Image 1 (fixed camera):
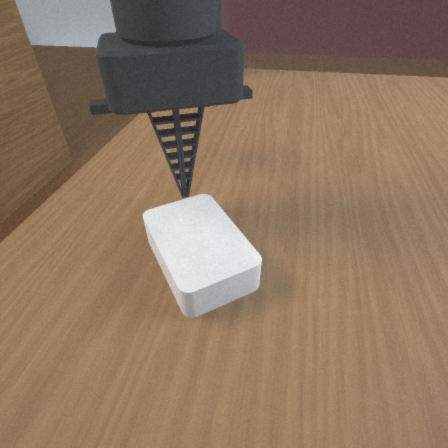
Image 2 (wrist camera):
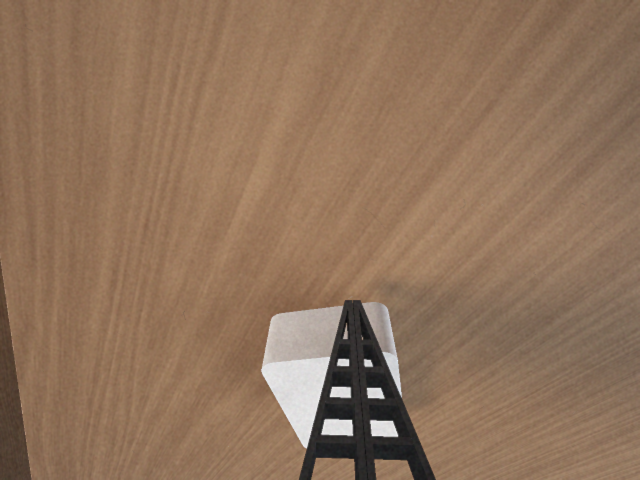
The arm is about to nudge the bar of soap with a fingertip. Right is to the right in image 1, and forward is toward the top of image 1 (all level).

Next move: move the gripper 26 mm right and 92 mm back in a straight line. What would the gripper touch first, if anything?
The bar of soap
